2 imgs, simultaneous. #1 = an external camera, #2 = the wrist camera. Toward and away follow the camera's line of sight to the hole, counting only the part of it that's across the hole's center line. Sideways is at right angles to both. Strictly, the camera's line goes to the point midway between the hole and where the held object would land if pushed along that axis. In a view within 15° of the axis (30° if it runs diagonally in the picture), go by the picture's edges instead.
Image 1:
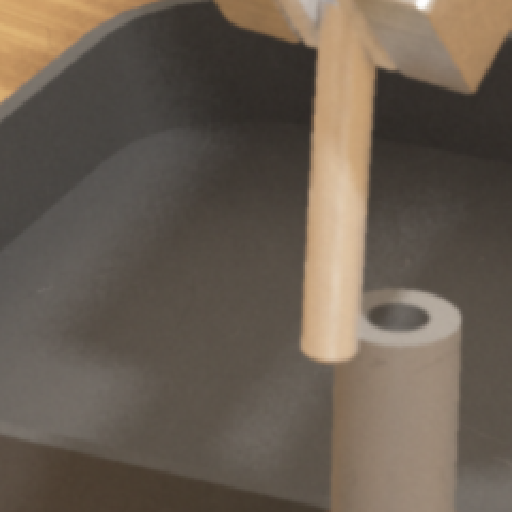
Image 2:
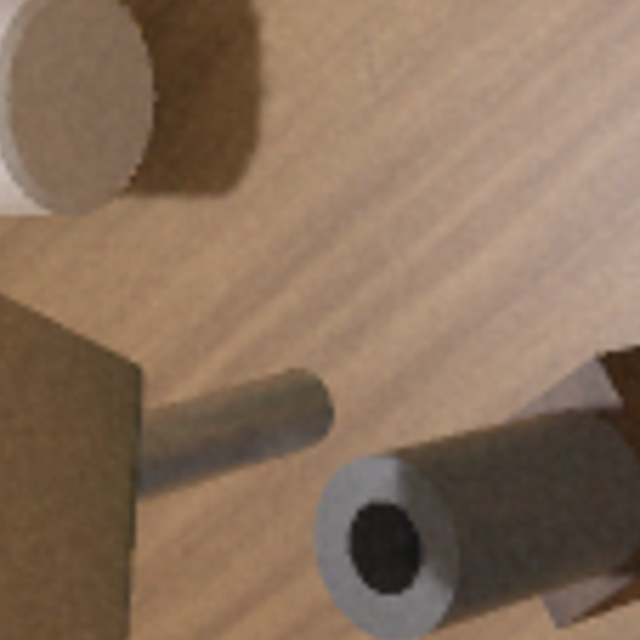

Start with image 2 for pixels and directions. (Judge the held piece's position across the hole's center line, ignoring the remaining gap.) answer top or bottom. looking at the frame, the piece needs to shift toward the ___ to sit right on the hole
bottom
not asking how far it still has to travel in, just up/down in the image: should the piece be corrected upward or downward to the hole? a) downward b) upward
a
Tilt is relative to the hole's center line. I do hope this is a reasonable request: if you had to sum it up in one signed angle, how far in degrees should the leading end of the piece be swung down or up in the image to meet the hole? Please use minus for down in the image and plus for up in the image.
-3°
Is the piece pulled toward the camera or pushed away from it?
pushed
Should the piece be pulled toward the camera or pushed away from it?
pulled
